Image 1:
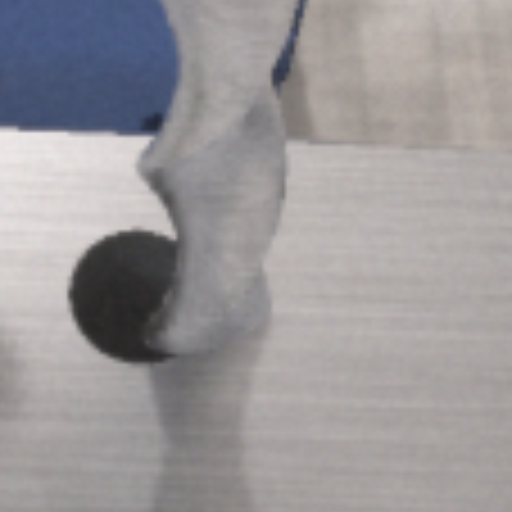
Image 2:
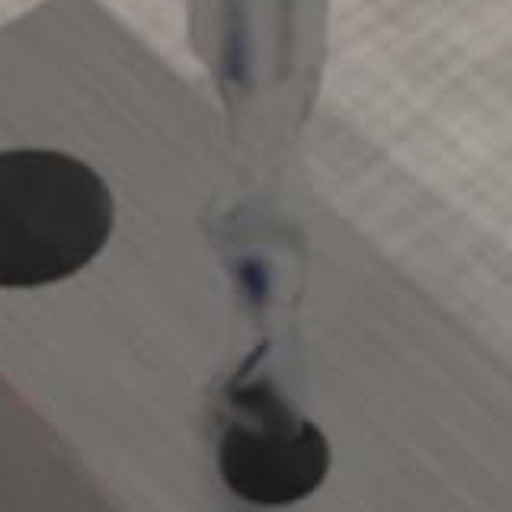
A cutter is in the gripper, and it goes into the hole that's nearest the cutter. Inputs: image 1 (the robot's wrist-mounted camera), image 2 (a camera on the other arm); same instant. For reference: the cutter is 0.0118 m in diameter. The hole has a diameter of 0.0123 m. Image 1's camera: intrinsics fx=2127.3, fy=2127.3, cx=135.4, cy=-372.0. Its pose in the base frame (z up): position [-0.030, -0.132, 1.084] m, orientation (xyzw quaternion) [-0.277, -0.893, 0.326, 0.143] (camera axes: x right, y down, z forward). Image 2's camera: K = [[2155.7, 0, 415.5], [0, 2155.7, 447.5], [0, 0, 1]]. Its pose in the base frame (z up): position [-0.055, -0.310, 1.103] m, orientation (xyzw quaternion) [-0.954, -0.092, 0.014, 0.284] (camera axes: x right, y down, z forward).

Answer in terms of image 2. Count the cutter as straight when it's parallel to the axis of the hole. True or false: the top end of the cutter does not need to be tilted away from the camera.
False

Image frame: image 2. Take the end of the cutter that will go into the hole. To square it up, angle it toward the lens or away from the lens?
Toward the lens
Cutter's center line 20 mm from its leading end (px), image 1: (209, 208)

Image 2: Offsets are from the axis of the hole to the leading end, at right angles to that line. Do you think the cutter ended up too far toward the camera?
No

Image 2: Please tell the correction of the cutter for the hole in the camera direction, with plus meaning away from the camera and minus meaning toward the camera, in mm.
-6.0 mm

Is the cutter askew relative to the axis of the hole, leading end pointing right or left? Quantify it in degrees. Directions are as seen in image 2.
2° left

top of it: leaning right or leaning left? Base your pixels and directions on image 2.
right
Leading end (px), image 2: (253, 409)
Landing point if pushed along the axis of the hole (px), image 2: (254, 412)
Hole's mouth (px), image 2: (274, 457)
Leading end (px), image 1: (207, 319)
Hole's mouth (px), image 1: (138, 295)
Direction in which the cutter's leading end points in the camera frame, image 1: [0.01, 0.68, 0.73]
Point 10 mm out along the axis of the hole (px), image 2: (271, 405)

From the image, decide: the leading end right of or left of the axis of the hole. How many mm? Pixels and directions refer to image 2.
1.9 mm left

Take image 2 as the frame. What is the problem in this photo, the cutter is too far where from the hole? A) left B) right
A
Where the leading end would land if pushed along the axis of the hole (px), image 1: (206, 322)
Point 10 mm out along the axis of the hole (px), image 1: (148, 244)
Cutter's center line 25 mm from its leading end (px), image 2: (254, 285)
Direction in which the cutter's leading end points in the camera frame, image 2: [-0.07, 0.47, 0.88]
